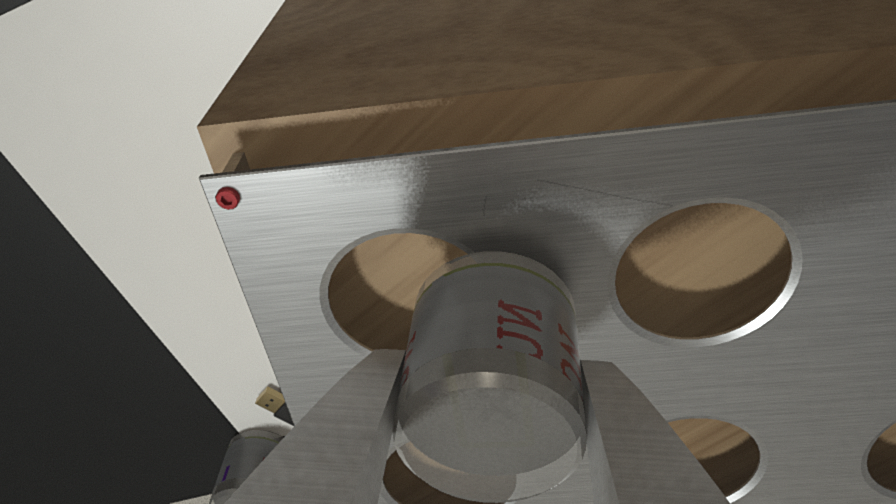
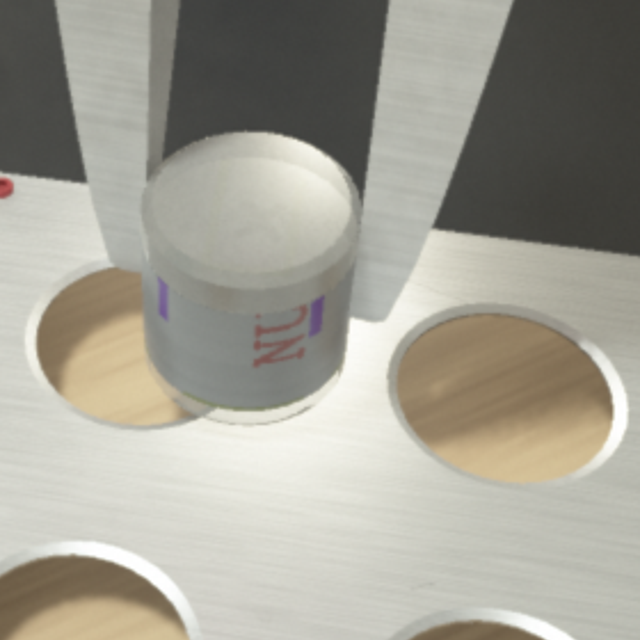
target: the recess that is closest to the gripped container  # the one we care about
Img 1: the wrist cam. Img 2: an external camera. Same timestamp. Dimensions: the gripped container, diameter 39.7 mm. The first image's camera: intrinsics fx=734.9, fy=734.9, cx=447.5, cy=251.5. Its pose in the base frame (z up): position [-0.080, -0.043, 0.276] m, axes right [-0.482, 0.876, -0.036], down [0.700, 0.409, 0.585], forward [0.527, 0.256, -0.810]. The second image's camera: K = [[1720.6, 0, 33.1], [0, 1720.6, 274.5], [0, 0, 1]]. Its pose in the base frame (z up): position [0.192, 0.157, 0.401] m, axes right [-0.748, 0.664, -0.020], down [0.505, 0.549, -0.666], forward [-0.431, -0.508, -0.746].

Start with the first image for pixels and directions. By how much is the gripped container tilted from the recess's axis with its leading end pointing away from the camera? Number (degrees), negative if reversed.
-0.3
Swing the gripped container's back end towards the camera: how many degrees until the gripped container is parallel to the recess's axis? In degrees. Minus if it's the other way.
0.3
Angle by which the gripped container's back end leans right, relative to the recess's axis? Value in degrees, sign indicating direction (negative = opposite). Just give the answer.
-2.5
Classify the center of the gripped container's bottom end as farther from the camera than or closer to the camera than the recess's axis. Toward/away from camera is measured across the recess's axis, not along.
closer
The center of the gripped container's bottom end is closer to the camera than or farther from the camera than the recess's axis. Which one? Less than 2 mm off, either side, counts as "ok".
ok
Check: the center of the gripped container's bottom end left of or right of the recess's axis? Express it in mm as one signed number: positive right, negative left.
21
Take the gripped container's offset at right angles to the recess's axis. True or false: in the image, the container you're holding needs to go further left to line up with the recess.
True
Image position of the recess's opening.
(409, 303)
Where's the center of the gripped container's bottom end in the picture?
(494, 310)
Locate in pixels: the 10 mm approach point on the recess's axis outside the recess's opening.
(406, 329)
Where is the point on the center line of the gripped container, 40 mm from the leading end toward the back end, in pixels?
(488, 437)
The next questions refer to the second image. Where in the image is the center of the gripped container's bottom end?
(244, 352)
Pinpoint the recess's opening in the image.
(139, 338)
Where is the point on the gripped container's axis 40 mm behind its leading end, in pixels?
(250, 210)
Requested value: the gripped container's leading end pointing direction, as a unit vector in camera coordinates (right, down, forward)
[0.06, 0.67, 0.74]
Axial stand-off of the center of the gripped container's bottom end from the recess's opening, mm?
3 mm
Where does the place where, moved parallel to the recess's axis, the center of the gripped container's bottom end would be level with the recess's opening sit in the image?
(243, 362)
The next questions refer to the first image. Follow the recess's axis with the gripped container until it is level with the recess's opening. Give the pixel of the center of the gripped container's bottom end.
(494, 302)
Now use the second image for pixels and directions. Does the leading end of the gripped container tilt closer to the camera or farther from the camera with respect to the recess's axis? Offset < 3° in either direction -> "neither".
neither
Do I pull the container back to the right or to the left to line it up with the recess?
left
